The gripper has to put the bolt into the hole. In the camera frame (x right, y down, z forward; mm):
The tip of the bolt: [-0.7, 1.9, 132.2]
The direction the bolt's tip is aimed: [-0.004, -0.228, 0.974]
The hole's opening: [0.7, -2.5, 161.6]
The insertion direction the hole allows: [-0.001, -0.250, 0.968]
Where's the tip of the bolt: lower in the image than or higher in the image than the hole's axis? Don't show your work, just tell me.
higher
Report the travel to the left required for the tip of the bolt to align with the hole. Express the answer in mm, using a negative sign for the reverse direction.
-1.4
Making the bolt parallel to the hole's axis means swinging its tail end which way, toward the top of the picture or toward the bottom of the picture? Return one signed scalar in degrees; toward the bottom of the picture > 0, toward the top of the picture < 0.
1
